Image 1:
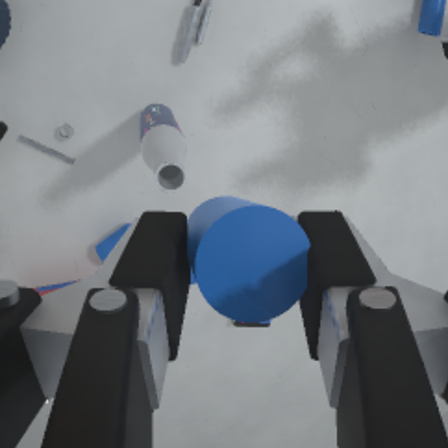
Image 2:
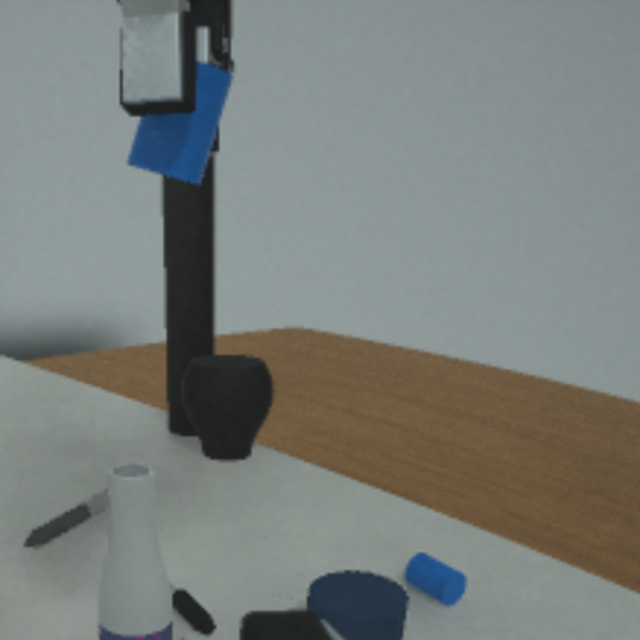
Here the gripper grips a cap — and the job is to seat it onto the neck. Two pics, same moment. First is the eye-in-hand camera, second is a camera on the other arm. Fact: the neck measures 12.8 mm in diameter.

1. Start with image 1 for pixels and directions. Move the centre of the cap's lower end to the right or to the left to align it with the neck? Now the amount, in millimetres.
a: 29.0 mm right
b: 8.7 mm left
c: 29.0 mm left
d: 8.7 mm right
b
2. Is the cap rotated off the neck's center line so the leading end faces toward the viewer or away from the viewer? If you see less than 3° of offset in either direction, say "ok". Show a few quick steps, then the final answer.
Leading end at (225, 238)
20 mm back along its center line: (244, 255)
If it were straight, that would be at (249, 288)
The difference has a component of 29.3 px toward the viewer
At about 4.74 px/mm, that's 29.3 / 4.74 = 6.2 mm
Its rear end leans asin(6.2 / 20) = 18° that way, so its leading end points away from the viewer
Answer: away
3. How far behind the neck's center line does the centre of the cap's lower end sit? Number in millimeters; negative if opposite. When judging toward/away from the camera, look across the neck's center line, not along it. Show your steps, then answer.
Image 1: leading end at (225, 238), neck at (170, 177)
Image 2: leading end at (163, 174), neck at (131, 470)
Let g be the gap along the axis, d the offset away from image 1's camera, and s the offset to the right in image 1
s ≈ 8.7 mm
In image 1 it looks 15.7 mm out along the axis: 0.33 g + 0.94 d - 0.07 s = 15.7
In image 2 it looks 71.9 mm out along the axis: 0.94 g + 0.01 d - 0.33 s = 71.9
Solving: g = 79.7 mm, d = -10.6 mm
Answer: -10.6
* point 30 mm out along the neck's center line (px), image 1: (178, 206)
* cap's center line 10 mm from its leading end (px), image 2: (174, 136)
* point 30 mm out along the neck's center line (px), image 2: (127, 364)
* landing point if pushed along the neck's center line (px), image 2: (169, 480)
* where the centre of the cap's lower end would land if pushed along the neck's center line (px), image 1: (184, 145)
